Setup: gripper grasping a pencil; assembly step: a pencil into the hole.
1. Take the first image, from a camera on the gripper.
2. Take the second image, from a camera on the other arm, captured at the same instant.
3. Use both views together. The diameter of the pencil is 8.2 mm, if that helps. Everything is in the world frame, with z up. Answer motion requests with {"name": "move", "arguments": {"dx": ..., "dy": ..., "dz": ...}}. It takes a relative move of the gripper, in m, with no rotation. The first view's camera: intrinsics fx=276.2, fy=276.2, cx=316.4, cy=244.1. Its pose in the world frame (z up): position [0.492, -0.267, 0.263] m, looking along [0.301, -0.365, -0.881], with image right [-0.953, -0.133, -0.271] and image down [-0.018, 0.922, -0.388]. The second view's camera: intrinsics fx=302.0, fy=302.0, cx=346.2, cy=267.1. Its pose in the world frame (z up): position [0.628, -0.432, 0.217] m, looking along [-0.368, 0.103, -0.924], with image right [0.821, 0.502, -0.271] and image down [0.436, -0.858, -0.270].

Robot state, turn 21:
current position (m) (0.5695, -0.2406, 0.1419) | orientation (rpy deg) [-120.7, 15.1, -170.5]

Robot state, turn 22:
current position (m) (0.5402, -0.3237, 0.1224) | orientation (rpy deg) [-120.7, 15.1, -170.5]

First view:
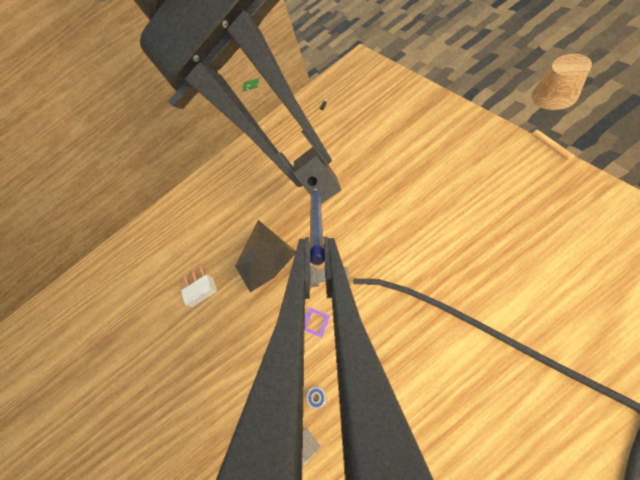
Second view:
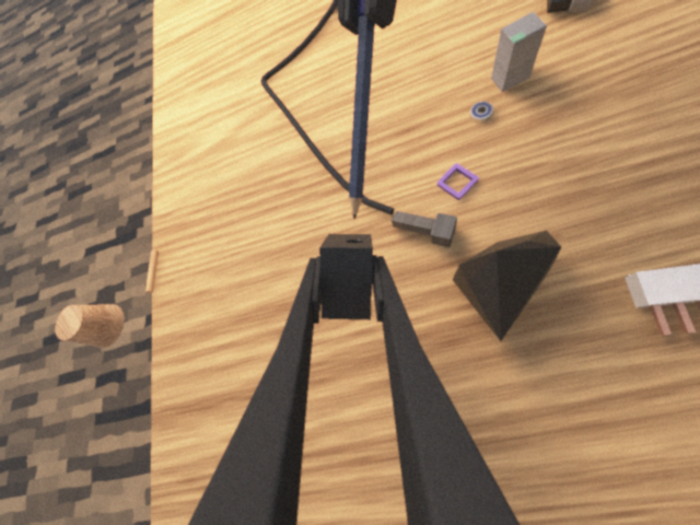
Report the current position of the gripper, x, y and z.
(0.5402, -0.3237, 0.1224)

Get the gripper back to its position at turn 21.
{"name": "move", "arguments": {"dx": 0.0293, "dy": 0.0831, "dz": 0.0195}}
